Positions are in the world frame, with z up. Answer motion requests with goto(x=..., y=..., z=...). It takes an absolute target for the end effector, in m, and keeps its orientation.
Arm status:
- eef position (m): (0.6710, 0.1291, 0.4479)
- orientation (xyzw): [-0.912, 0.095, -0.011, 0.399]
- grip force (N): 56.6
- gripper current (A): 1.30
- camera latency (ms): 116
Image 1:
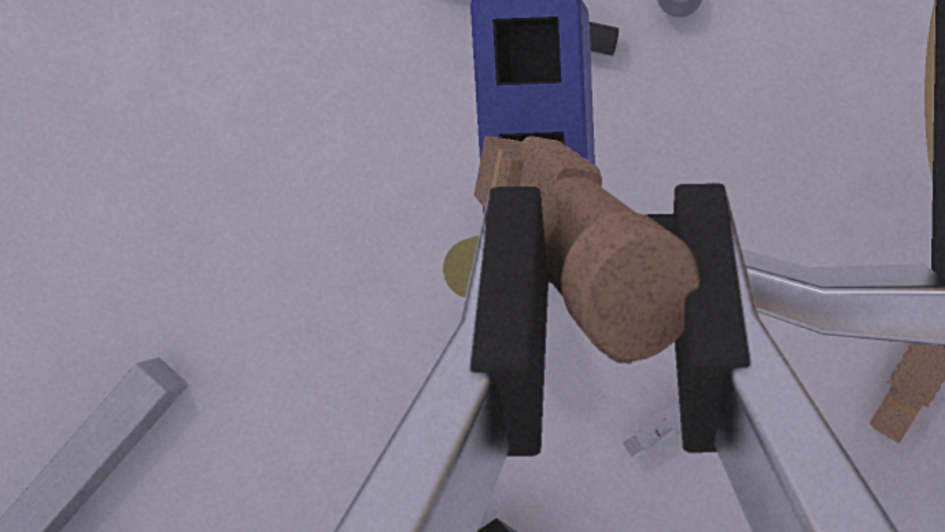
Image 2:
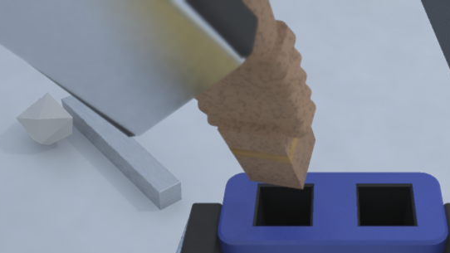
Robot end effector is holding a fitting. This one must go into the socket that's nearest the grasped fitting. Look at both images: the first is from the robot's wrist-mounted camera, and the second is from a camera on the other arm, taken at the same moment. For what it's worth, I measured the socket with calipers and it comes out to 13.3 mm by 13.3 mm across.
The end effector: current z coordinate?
0.4479 m

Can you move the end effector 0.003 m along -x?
goto(x=0.6680, y=0.1291, z=0.4479)
